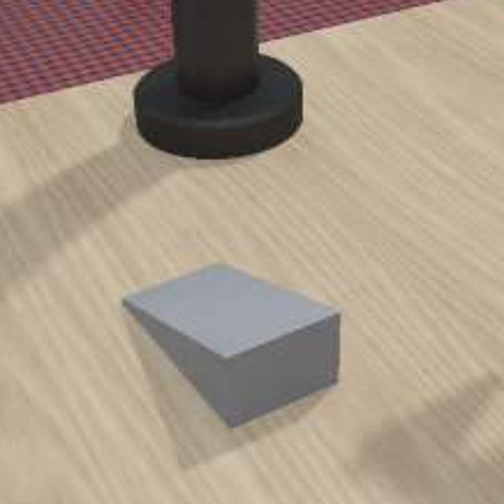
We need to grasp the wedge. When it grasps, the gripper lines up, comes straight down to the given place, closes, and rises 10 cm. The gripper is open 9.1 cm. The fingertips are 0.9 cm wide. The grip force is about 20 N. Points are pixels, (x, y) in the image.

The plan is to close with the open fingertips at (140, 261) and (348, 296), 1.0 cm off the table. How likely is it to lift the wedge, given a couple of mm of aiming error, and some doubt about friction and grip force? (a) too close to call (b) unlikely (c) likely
b
